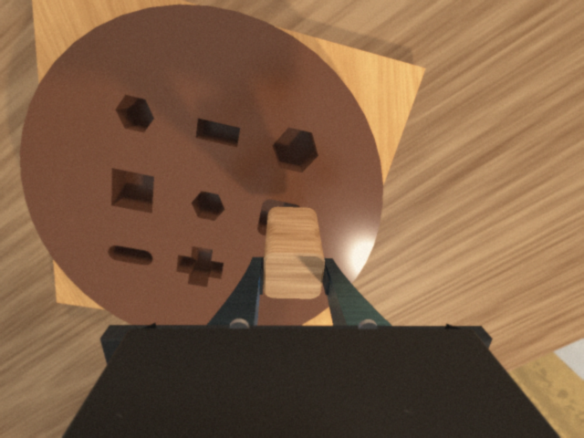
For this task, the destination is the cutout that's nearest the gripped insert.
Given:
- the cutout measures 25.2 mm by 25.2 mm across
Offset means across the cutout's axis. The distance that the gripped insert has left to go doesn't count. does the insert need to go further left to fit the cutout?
yes
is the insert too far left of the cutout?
no
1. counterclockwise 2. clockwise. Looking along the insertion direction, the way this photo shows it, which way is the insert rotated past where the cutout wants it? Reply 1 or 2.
1
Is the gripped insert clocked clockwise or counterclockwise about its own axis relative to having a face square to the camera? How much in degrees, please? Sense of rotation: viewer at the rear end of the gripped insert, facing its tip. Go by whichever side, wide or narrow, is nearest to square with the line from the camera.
4° clockwise
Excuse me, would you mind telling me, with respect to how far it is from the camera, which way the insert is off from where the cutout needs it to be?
Too near the camera
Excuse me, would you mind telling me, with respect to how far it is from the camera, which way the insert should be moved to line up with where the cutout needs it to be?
Farther from the camera
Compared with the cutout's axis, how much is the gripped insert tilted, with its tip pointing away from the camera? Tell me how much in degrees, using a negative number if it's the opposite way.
-8
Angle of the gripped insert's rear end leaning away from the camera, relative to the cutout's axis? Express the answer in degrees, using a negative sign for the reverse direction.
+8
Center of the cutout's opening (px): [279, 220]
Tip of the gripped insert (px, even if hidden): [291, 227]
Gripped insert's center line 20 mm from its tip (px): [292, 249]
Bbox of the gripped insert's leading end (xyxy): [269, 207, 315, 245]
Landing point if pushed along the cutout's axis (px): [289, 207]
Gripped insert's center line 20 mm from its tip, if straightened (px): [293, 245]
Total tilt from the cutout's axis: 8°
